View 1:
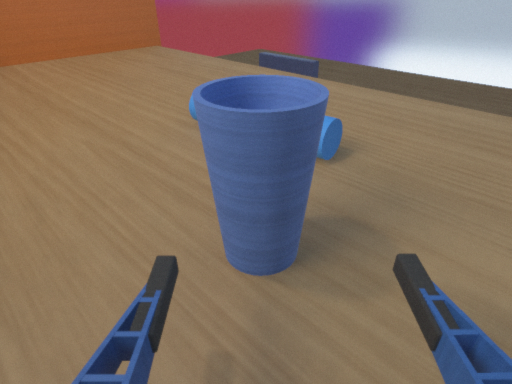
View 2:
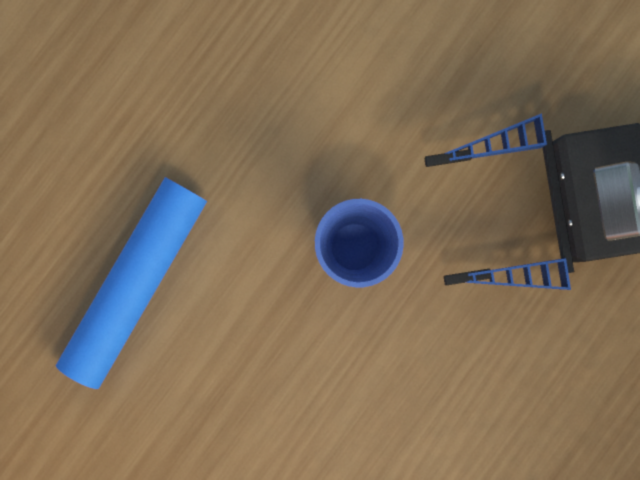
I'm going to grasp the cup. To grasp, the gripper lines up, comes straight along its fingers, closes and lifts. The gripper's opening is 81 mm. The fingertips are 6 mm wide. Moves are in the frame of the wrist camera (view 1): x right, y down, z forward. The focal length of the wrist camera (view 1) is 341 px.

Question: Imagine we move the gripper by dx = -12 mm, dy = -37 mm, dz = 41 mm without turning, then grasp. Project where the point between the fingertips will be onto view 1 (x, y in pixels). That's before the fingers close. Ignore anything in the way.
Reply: (255, 170)

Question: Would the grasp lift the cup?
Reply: Yes
